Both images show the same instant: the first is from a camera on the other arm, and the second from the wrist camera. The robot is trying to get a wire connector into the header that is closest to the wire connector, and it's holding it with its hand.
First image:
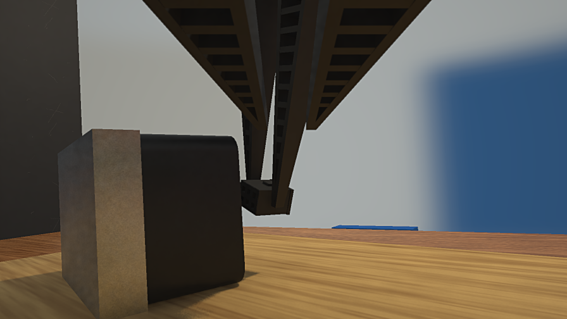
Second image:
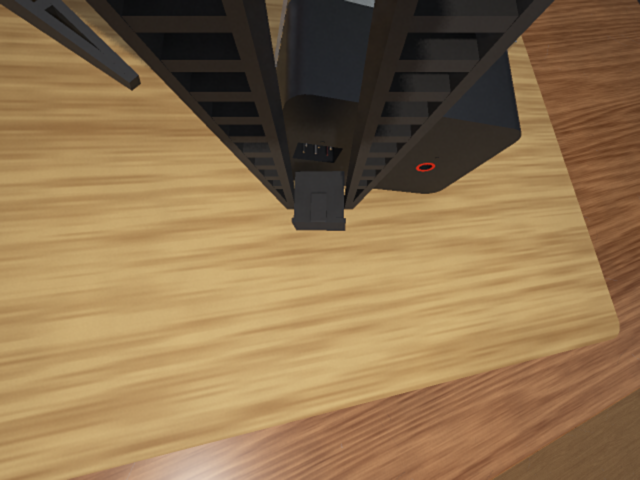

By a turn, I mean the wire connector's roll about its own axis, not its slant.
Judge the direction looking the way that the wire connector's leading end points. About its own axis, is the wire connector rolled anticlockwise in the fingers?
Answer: Yes
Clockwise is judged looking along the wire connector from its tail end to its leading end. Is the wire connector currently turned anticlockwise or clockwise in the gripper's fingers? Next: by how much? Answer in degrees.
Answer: Anticlockwise, 4 deg
